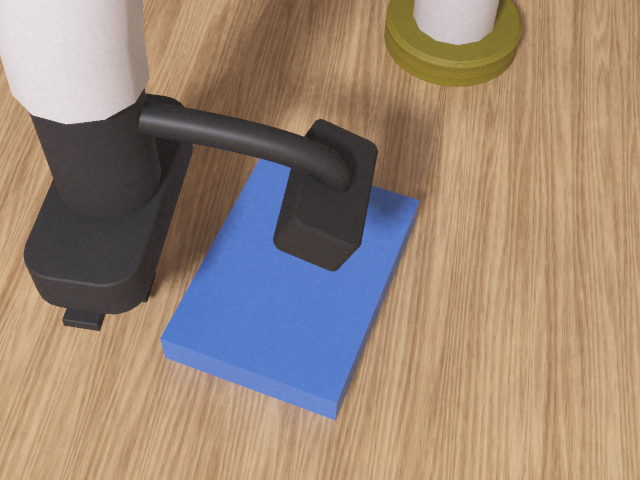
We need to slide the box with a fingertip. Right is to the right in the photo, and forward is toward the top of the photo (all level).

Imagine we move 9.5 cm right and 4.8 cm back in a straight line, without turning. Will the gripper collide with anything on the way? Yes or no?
Yes
